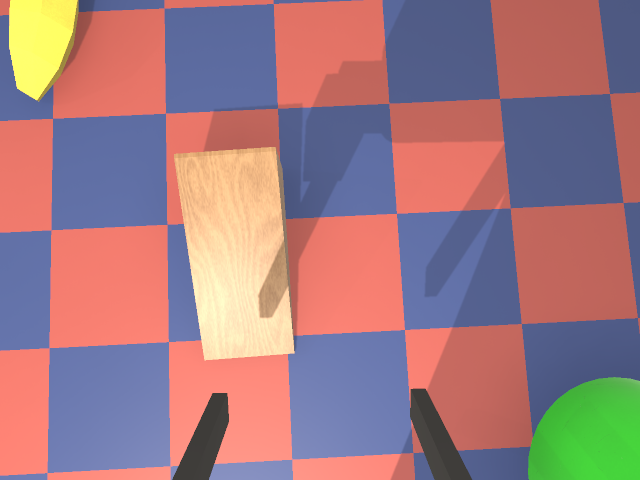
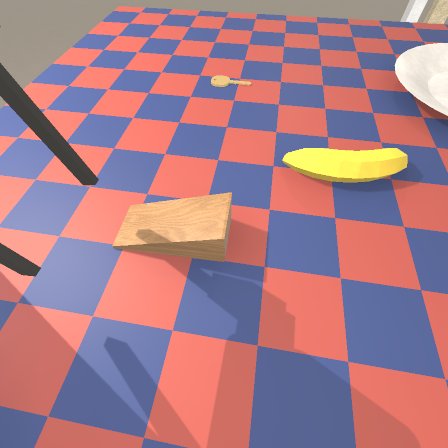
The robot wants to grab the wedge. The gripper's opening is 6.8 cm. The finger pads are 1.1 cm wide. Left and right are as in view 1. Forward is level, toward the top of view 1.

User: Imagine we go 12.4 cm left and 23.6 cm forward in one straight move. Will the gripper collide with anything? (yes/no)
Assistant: no
